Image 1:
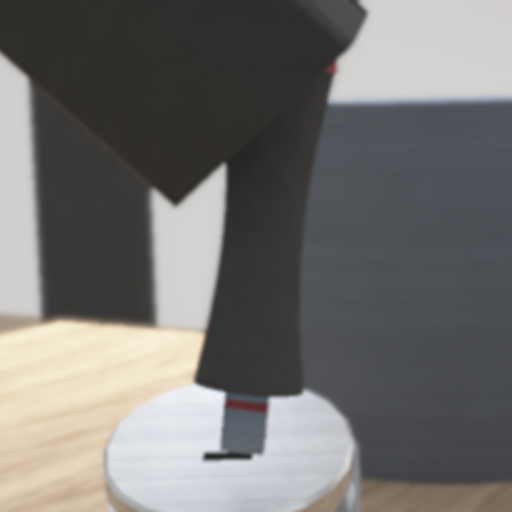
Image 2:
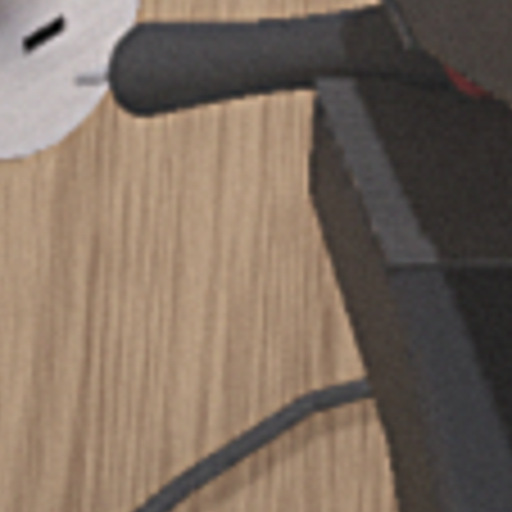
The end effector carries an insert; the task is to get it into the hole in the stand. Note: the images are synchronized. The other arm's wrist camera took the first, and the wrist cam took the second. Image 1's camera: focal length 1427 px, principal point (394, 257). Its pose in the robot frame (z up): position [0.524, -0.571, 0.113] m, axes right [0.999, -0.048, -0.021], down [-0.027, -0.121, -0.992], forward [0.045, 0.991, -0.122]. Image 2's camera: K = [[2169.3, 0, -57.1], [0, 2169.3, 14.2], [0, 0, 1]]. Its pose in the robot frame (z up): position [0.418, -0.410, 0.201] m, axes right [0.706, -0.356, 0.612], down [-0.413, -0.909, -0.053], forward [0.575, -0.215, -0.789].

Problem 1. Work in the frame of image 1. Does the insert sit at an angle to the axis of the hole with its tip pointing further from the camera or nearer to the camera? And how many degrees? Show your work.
If it were straight, the insert would be seen about 56° from end-on
It's seen about 75° from end-on
Its tail end leans 75 - 56 = 19° further from the camera, so its tip points nearer to the camera
Answer: nearer, 19°
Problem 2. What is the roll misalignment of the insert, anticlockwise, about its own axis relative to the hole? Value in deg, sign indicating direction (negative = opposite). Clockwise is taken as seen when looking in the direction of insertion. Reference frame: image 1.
-10
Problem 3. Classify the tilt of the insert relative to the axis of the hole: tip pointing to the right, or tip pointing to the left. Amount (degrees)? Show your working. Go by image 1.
Tip at (242, 451)
20 mm back along its center line: (263, 220)
If it were straight, that would be at (229, 242)
The difference has a component of 37.5 px to the right
At about 12.34 px/mm, that's 37.5 / 12.34 = 3.0 mm
Its tail end leans asin(3.0 / 20) = 9° that way, so its tip points to the left
Answer: left, 9°
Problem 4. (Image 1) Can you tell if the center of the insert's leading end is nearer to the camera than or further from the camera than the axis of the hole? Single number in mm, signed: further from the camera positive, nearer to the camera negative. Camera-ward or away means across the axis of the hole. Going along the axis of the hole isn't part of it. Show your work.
Image 1: tip at (242, 451), hole at (227, 455)
Image 2: tip at (90, 75), hole at (44, 34)
Let g be the gap along the axis, d the offset away from image 1's camera, and s the offset to the right in image 1
s ≈ 1.3 mm
In image 1 it looks 0.3 mm out along the axis: 0.83 g + 0.56 d = 0.3
In image 2 it looks 4.2 mm out along the axis: 0.77 g - 0.44 d + 0.46 s = 4.2
Solving: g = 2.7 mm, d = -3.5 mm
Answer: -3.5
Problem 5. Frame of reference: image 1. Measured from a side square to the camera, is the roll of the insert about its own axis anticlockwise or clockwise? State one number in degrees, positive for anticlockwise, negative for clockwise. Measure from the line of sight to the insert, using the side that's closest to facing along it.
-11
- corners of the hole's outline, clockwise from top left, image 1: (205, 453), (251, 451), (250, 458), (204, 460)
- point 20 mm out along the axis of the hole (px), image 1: (214, 254)
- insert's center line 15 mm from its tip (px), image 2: (253, 58)
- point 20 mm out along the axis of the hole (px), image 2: (262, 113)
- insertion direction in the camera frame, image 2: [-0.70, -0.26, 0.67]
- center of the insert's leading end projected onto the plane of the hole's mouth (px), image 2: (63, 65)
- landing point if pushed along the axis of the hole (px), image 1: (243, 477)
